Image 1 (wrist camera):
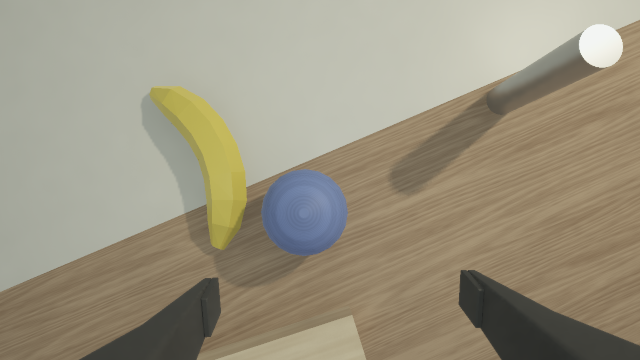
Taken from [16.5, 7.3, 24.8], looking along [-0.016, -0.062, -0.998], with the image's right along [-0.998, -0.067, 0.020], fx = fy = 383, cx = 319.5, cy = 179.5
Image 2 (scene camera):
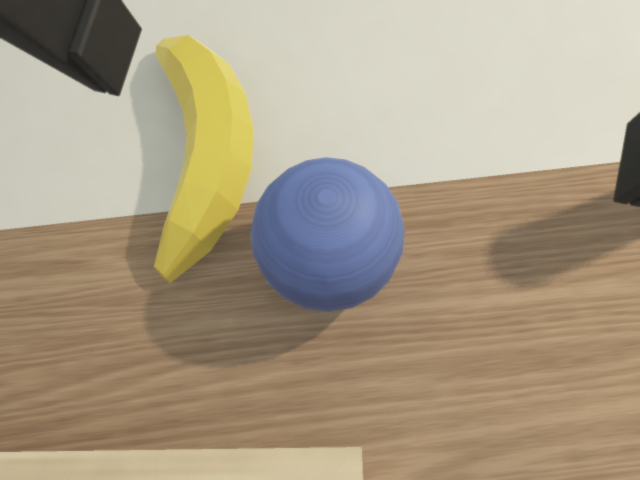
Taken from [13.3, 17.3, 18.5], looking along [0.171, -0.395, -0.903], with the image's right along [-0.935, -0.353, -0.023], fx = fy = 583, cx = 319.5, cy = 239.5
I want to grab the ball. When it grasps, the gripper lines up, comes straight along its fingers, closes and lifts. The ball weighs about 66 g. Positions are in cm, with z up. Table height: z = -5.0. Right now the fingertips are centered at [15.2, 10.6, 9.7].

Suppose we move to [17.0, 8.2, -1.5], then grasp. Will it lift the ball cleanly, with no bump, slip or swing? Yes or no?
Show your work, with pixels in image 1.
Open fingertips: [236, 217] and [372, 213]
Their height above the table: 3.5 cm
Way in: clear.
The fingers overlap it by 2.4 cm from their tips.
Width at the pads: 5.7 cm
Once gripped, the pads press on it about 10° from head-on.
Weight: about 66 g
Center of mass: [304, 212]
The pads can hold that.
Answer: Yes

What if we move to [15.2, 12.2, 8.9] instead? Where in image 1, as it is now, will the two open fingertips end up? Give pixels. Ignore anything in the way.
[221, 328] and [449, 321]

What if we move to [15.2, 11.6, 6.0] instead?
[237, 297] and [428, 290]
